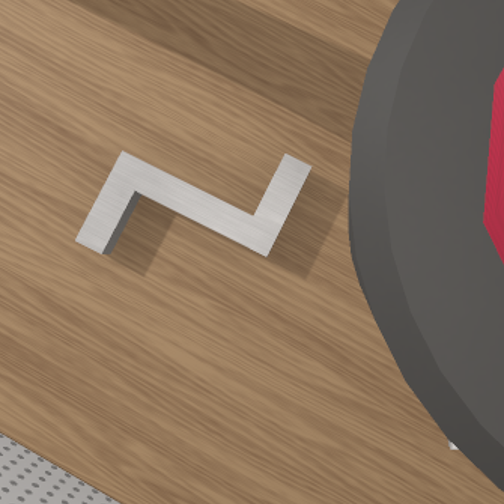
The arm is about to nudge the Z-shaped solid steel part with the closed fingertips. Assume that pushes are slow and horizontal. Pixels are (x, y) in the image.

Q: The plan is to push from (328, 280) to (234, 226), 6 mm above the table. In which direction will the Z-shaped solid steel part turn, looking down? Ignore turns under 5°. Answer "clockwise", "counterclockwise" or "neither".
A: neither
